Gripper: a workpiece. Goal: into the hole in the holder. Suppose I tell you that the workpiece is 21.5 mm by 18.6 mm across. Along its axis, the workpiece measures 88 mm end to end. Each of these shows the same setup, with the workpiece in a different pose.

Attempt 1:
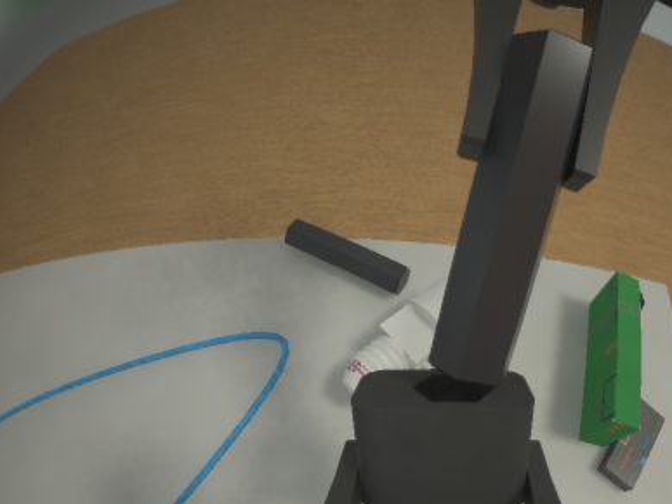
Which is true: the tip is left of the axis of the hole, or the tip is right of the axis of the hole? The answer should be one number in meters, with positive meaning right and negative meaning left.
0.0035
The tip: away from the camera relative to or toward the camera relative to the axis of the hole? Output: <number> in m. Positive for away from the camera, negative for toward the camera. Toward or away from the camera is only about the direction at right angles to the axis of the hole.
0.0016
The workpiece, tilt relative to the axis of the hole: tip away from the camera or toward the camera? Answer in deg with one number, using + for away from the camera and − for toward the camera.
-1
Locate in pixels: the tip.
[467, 371]

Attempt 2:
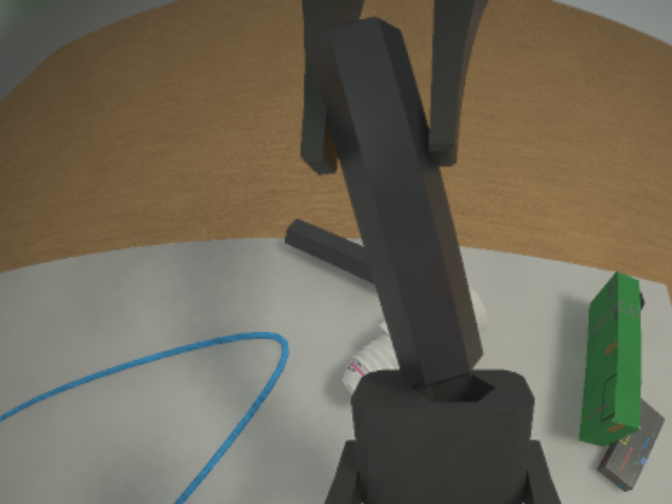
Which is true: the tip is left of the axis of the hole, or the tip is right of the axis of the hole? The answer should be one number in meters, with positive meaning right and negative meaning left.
-0.0025
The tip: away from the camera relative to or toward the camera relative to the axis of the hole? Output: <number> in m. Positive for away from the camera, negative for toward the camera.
0.0010
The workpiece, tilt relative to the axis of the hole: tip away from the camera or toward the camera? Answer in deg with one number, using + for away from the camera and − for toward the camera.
2
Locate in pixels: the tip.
[444, 369]

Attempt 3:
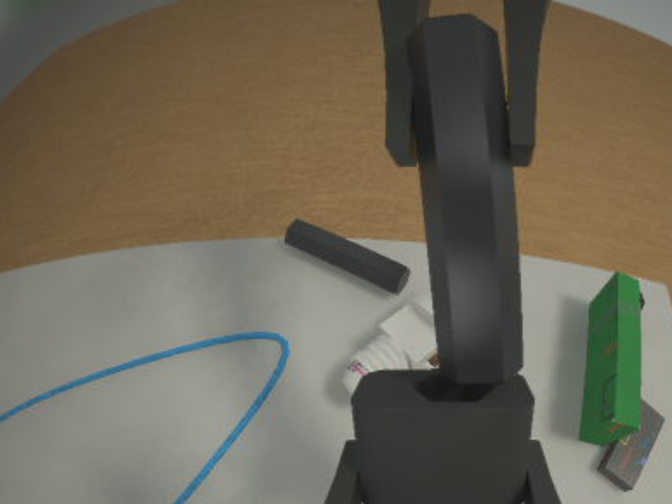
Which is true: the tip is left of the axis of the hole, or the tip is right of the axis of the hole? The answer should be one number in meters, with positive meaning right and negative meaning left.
0.0070
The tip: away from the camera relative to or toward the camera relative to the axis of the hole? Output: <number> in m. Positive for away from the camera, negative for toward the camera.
0.0008
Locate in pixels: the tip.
[481, 373]

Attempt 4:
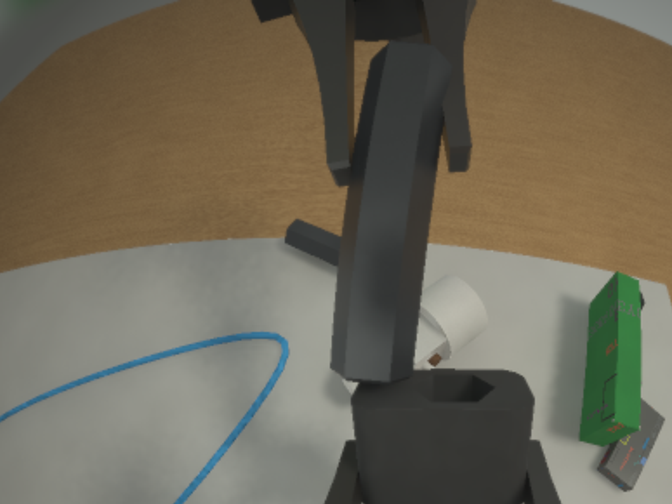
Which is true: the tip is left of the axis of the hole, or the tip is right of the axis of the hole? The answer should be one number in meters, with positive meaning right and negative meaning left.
-0.0212
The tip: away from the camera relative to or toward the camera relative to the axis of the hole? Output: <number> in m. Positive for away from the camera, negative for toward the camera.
0.0023
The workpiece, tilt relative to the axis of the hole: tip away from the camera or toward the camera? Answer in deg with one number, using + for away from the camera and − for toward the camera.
-8
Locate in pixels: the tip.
[370, 375]

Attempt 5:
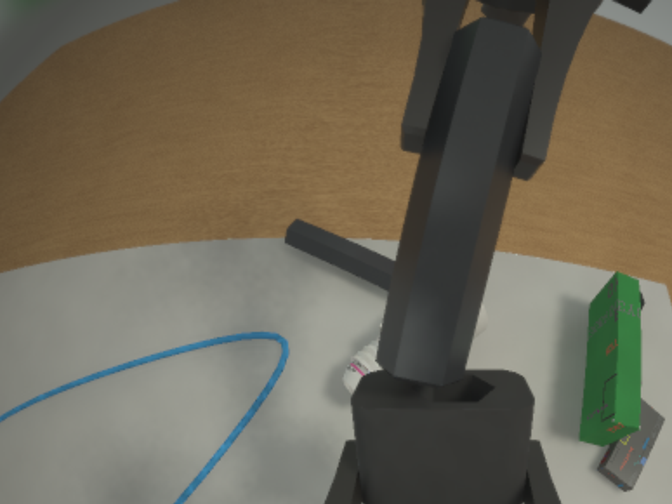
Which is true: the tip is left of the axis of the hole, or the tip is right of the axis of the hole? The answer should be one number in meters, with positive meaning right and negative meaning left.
-0.0087
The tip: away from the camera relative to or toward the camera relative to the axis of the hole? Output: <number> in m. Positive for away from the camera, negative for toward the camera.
-0.0046
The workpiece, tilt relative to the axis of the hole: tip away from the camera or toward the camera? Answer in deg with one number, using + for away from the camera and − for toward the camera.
-5
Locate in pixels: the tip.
[418, 374]

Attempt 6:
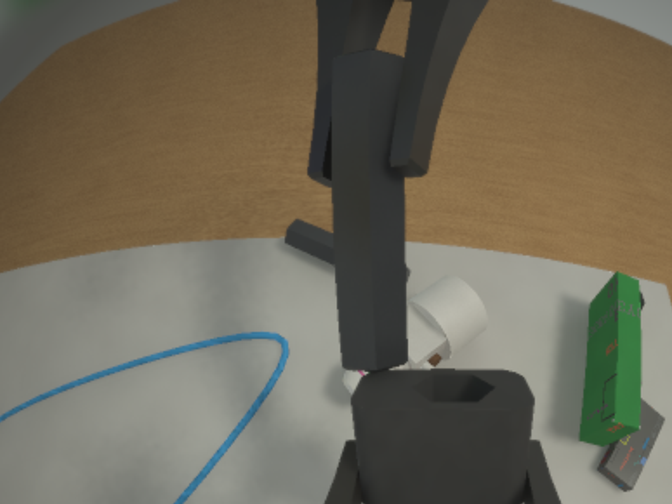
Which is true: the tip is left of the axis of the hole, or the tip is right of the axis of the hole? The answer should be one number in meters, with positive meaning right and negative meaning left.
-0.0214
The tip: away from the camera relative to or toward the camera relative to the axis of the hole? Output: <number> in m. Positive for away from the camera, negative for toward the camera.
0.0170
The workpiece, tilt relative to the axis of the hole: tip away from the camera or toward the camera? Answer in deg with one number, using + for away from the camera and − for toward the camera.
0
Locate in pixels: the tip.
[374, 362]

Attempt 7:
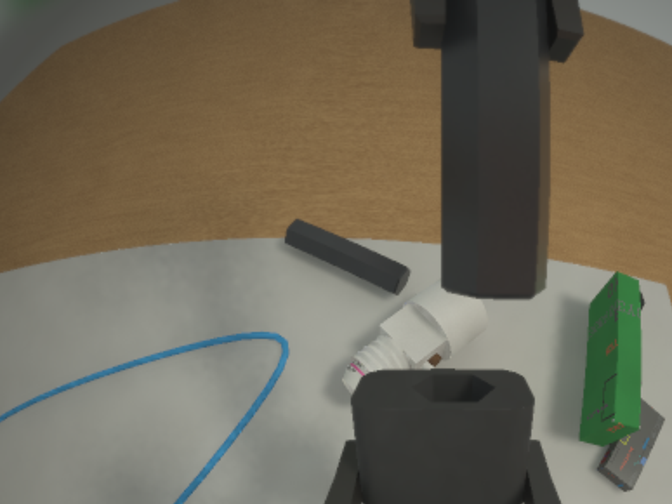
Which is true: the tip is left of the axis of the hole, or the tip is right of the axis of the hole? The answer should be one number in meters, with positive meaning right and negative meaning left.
0.0087
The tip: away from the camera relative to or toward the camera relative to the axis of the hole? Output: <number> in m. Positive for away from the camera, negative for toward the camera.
-0.0147
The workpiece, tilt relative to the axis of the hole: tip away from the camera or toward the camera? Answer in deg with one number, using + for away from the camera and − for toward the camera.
0
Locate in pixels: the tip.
[494, 292]

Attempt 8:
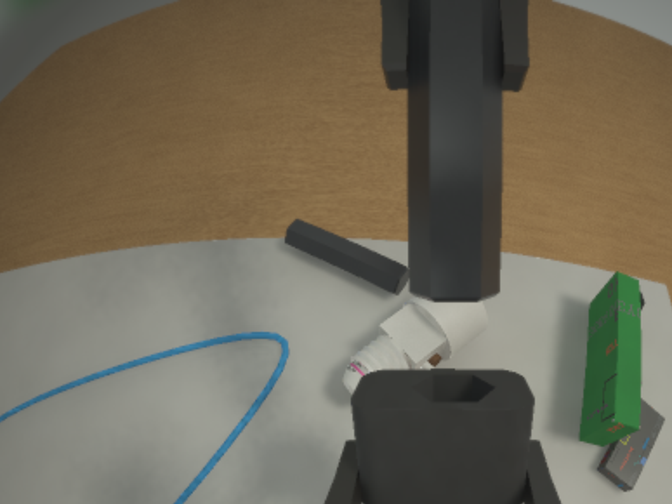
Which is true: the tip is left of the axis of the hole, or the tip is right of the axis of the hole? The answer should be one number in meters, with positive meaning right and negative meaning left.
0.0000
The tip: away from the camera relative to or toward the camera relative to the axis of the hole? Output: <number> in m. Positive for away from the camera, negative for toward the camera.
0.0000
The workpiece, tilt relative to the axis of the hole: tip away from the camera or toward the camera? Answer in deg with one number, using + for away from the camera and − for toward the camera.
0
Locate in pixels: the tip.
[454, 296]
